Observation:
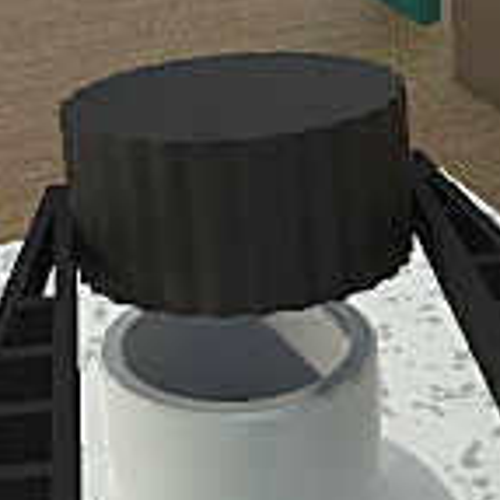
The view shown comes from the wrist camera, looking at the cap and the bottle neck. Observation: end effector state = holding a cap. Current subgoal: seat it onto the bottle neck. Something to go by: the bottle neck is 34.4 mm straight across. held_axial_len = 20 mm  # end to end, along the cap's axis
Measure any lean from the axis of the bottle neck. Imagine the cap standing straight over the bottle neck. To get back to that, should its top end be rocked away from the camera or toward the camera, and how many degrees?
Toward the camera, 6 degrees.

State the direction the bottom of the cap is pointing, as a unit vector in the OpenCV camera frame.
[0.11, 0.97, 0.23]

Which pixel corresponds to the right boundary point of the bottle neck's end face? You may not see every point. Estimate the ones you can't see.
(370, 331)

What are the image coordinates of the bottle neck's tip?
(234, 339)

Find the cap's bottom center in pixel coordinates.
(242, 251)

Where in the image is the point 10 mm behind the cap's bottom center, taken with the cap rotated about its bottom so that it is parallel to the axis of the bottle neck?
(237, 174)

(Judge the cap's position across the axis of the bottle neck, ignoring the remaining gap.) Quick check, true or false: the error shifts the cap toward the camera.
True

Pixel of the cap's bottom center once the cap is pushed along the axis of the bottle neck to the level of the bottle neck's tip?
(250, 347)

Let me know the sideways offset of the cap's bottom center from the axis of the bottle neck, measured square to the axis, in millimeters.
2.8
